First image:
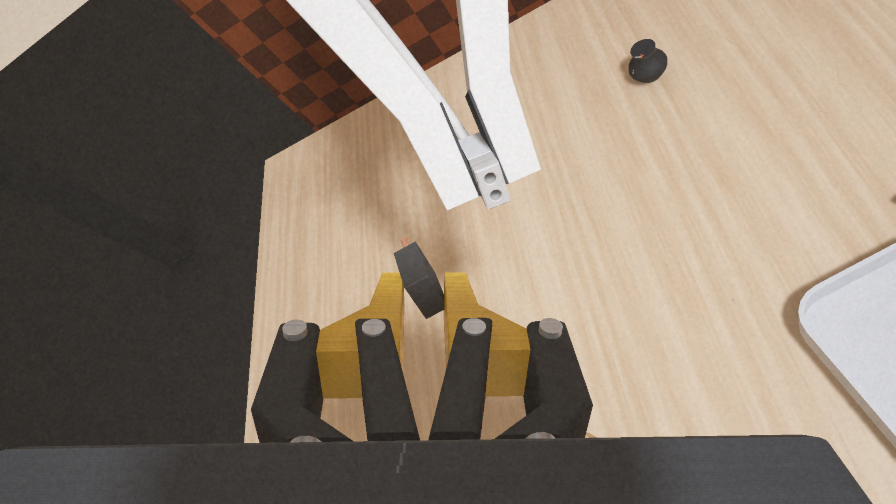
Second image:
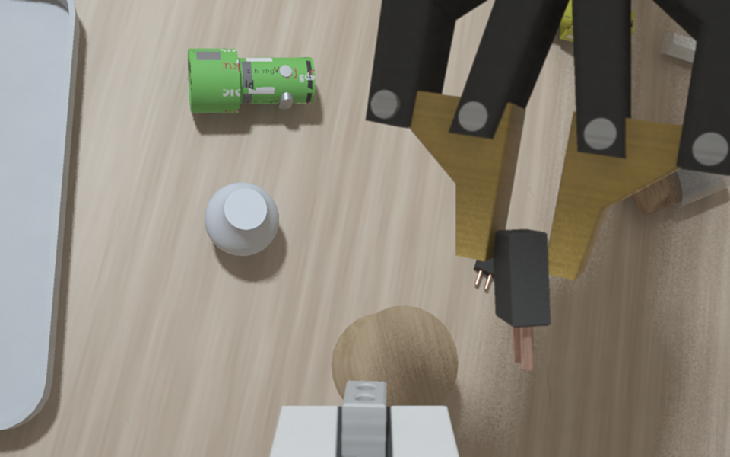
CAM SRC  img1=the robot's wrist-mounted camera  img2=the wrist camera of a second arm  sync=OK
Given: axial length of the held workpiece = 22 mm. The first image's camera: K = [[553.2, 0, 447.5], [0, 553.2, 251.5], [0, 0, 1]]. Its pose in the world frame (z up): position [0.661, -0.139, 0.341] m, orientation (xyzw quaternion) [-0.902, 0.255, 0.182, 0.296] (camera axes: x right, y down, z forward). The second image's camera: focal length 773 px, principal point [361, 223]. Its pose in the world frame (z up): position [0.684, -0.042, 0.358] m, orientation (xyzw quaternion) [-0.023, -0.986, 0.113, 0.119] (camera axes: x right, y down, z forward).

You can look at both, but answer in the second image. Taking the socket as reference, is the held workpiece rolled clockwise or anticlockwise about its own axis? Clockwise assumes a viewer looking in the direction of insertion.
Anticlockwise
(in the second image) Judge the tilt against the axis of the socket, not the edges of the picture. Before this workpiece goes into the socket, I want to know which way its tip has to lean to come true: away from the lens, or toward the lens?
Away from the lens
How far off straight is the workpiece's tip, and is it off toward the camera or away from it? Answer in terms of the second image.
3°, toward the camera
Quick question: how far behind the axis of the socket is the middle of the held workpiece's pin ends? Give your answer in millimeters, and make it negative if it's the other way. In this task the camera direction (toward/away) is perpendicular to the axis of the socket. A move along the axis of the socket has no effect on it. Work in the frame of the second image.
7.3
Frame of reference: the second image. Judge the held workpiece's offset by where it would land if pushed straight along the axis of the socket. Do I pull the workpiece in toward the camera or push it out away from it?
Pull it in toward the camera, 7.3 mm.
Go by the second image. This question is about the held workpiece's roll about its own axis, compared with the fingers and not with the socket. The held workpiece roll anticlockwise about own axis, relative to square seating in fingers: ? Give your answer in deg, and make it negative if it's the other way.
26
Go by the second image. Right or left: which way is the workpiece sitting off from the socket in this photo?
right
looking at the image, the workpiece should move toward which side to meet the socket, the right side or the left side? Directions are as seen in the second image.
the left side
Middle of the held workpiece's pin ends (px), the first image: [409, 247]
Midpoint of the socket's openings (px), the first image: [493, 187]
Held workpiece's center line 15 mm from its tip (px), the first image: [421, 280]
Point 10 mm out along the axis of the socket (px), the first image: [503, 204]
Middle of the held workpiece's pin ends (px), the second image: [523, 365]
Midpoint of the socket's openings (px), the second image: [365, 391]
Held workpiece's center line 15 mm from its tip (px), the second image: [520, 273]
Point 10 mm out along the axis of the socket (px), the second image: [366, 330]
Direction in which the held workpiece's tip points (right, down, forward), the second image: [0.05, 1.00, 0.05]
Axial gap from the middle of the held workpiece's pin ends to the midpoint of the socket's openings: 3.4 mm
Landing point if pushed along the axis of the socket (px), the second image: [522, 385]
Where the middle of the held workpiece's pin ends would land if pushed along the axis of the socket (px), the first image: [407, 240]
